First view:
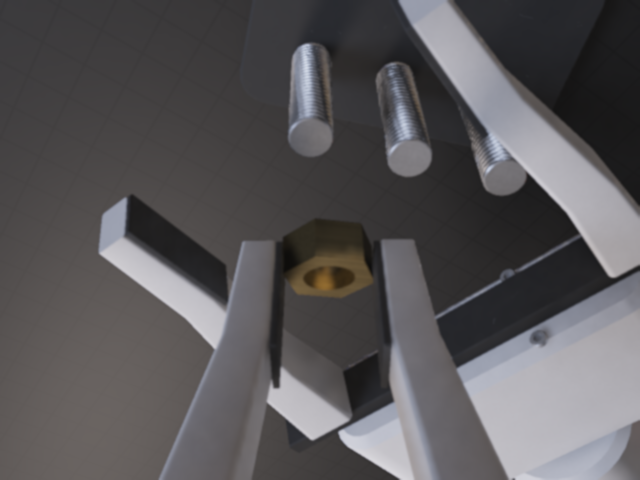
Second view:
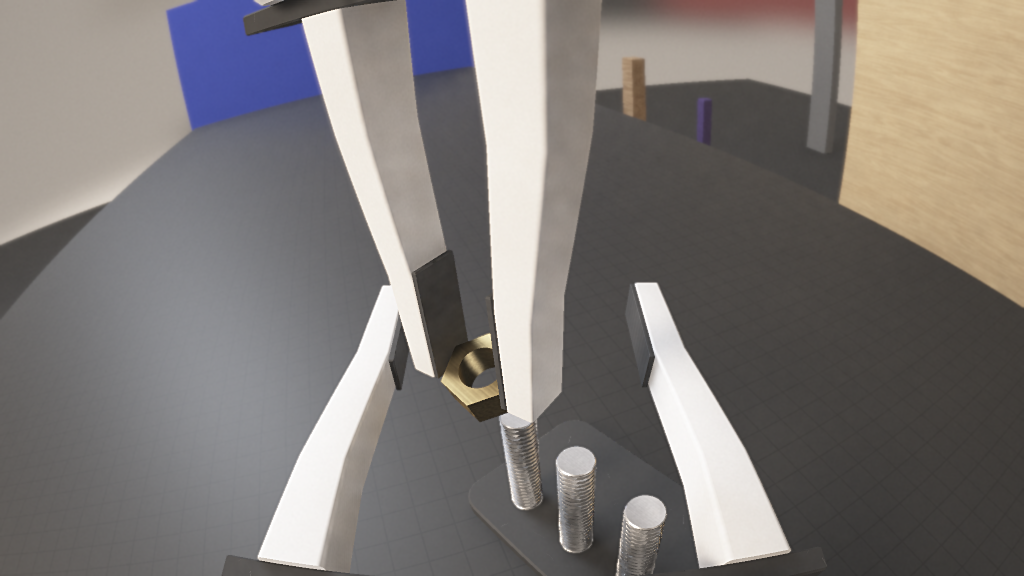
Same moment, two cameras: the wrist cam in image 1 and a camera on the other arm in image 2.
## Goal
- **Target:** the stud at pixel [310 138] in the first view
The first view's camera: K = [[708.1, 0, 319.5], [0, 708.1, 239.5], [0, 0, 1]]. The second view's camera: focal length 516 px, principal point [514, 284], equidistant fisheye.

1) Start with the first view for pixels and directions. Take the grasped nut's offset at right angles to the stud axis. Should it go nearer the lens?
Yes

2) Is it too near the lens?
No

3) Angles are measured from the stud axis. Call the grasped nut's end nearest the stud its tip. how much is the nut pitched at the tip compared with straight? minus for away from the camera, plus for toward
+20.6°

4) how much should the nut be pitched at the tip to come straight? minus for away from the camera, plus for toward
-20.6°

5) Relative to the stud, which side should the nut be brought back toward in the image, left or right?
Left

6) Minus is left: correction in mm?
-4.0 mm
